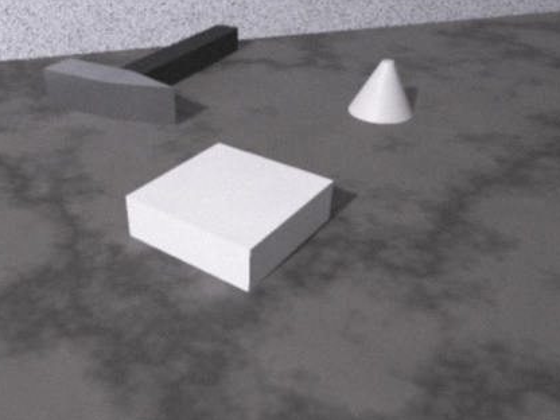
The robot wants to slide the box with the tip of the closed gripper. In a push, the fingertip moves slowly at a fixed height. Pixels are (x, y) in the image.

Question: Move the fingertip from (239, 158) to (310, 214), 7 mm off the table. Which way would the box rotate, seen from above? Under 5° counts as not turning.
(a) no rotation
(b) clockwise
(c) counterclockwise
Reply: b
